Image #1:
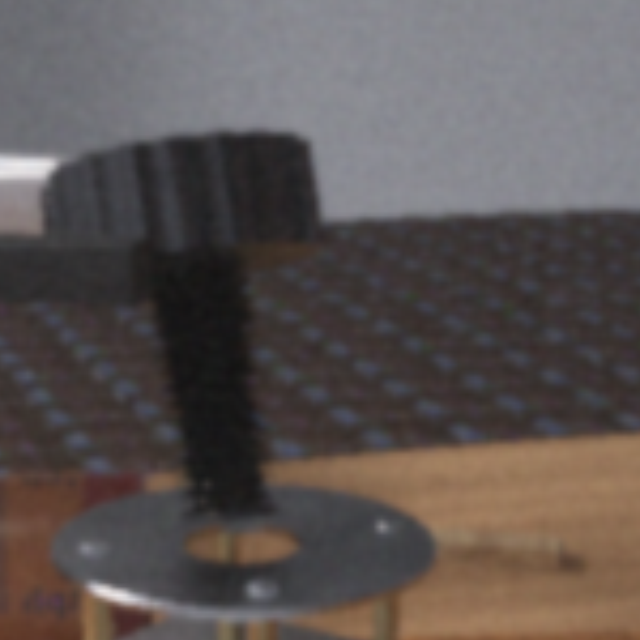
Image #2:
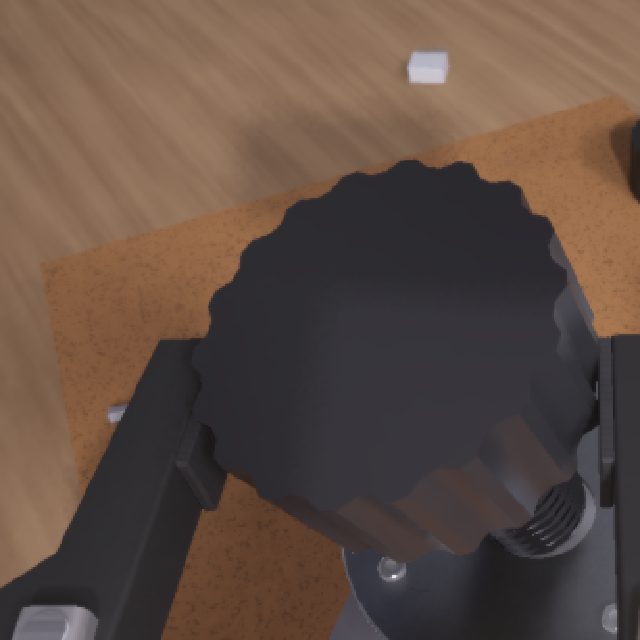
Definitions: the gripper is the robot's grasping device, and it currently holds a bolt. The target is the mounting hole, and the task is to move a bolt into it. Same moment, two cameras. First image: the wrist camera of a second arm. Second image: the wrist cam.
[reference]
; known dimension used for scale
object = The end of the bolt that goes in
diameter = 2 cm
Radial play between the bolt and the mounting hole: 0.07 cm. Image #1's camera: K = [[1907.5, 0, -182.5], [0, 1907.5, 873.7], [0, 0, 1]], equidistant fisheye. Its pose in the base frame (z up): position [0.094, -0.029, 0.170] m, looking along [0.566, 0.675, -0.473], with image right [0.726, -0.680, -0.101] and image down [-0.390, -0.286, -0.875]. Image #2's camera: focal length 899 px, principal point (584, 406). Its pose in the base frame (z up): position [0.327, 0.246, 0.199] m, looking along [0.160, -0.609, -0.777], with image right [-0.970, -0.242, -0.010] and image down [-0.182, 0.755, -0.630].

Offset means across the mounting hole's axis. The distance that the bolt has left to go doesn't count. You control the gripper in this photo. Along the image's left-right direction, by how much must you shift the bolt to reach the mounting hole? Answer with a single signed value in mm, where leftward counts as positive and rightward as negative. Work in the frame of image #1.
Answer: -2.0 mm
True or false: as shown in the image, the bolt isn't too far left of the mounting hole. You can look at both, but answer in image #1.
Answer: False
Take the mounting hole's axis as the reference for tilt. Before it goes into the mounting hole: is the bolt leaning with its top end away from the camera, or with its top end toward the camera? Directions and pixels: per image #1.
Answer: away
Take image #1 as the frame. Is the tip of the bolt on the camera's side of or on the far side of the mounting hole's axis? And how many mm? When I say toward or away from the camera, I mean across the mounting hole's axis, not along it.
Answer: far side, 1.0 mm
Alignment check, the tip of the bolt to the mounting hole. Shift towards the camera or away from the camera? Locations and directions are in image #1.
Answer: towards
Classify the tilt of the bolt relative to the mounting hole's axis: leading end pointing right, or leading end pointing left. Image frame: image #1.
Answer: right
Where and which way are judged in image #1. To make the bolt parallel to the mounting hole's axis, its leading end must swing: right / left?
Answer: left
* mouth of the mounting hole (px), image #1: (241, 542)
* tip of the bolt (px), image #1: (230, 519)
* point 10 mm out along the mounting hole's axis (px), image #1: (240, 488)
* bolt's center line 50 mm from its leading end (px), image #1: (191, 243)
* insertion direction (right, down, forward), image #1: [0.10, 0.88, 0.47]
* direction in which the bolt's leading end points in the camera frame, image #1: [0.14, 0.98, 0.17]
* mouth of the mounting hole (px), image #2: (538, 507)
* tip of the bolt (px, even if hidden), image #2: (536, 506)
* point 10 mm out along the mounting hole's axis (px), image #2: (535, 477)
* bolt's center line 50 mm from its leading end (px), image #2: (424, 379)
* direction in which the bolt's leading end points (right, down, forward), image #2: [0.25, 0.43, 0.87]
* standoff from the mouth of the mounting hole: 4.0 mm
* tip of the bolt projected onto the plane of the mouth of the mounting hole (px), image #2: (537, 517)
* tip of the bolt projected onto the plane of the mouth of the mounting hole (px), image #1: (230, 540)
